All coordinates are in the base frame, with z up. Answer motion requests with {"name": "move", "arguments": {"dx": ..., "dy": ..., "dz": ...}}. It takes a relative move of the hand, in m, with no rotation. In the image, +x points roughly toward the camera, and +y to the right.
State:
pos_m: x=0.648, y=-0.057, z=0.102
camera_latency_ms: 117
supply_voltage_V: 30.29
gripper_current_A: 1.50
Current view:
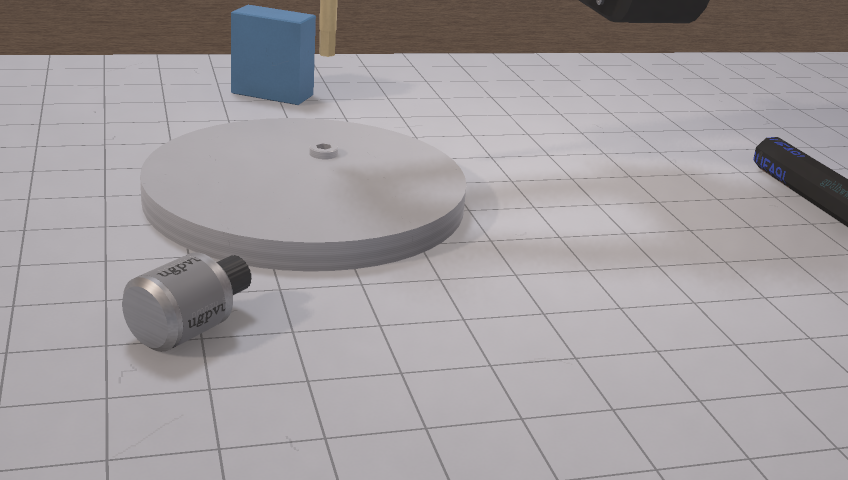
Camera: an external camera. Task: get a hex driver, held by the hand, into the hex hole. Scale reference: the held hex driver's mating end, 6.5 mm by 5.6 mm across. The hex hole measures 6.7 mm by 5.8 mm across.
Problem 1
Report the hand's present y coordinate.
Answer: -0.057 m

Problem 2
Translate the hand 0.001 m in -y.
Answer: {"name": "move", "arguments": {"dx": 0.000, "dy": -0.001, "dz": 0.000}}
